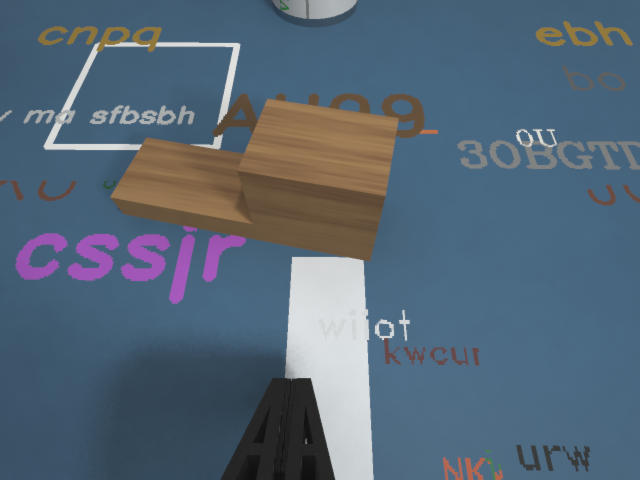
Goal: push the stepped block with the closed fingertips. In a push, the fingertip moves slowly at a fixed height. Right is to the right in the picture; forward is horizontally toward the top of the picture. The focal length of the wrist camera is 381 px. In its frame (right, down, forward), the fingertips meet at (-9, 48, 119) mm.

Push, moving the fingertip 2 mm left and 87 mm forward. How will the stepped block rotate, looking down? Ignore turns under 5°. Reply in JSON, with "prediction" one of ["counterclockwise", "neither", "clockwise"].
{"prediction": "counterclockwise"}

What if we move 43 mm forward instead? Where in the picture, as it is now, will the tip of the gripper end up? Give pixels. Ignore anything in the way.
(296, 267)

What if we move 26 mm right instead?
(374, 391)
